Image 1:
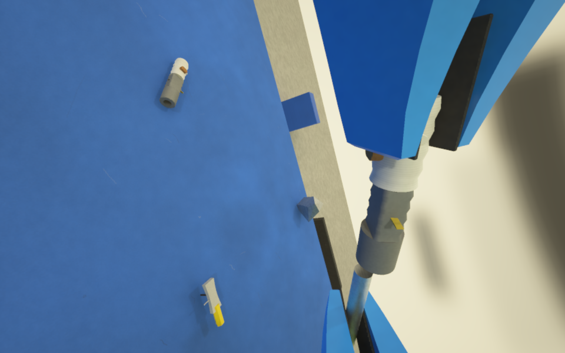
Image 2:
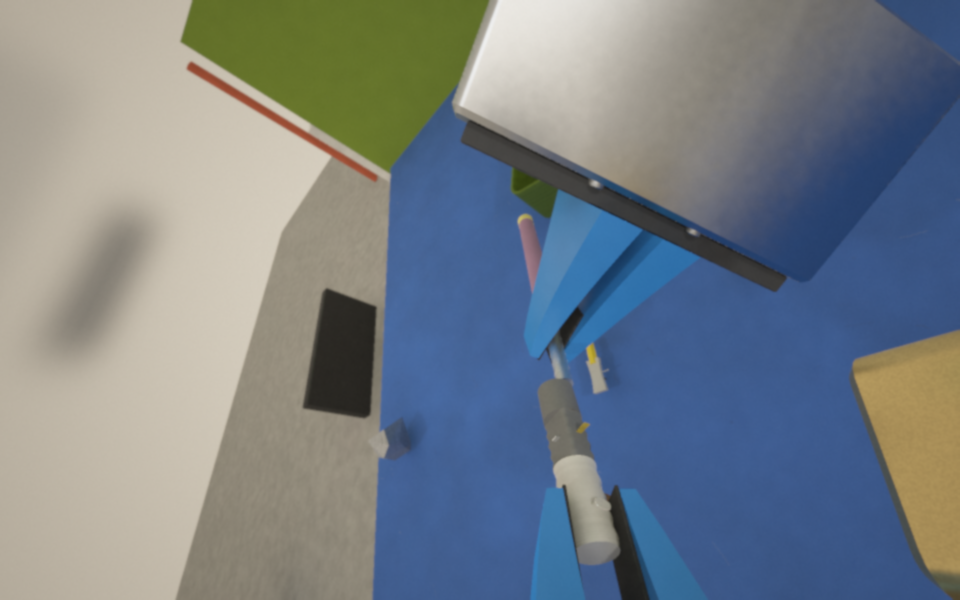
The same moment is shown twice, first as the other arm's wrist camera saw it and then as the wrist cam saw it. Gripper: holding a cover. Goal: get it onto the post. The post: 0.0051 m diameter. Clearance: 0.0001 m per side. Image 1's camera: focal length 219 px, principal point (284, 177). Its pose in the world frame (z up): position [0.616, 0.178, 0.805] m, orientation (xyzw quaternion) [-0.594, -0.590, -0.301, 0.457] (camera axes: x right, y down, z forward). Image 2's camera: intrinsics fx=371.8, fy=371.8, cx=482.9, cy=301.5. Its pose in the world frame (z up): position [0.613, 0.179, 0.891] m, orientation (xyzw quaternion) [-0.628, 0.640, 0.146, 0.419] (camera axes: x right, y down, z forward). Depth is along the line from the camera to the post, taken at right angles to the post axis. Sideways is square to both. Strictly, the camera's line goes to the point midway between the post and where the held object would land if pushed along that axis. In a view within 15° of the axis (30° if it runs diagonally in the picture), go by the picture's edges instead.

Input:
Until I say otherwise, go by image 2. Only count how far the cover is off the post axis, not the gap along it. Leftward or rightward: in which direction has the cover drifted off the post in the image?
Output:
Leftward

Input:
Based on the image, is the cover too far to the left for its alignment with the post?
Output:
Yes

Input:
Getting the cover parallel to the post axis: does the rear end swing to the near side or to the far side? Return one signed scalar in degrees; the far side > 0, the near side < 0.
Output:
-1

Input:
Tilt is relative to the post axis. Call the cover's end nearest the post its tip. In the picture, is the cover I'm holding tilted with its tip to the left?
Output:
Yes

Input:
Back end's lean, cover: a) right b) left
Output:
a

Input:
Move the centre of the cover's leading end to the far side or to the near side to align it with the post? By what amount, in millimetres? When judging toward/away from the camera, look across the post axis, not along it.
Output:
far side, 1 mm

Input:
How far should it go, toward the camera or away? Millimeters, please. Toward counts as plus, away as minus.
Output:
-1 mm
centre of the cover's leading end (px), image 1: (374, 259)
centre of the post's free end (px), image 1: (363, 270)
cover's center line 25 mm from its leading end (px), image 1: (392, 183)
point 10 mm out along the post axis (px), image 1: (369, 244)
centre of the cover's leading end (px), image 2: (555, 390)
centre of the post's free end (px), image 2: (564, 384)
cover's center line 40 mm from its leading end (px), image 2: (590, 530)
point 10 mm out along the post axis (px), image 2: (571, 409)
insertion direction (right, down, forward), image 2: [0.01, -0.53, 0.85]
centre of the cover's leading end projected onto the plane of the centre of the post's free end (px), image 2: (553, 383)
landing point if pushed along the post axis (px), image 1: (373, 267)
